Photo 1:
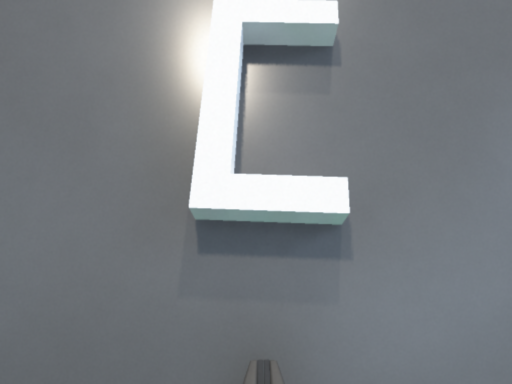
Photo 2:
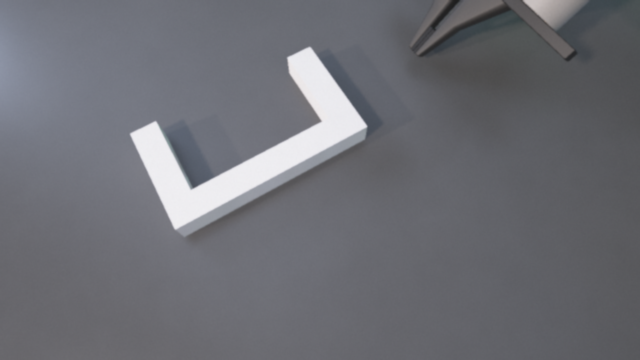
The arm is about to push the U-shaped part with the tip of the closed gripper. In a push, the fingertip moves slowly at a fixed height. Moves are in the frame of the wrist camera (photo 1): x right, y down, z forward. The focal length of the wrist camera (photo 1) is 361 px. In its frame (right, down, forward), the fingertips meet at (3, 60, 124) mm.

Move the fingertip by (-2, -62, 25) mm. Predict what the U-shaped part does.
It slides along with almost no turn.

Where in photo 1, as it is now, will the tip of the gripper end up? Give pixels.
(258, 186)

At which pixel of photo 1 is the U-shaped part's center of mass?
(251, 100)

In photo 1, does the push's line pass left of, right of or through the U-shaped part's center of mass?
Through it
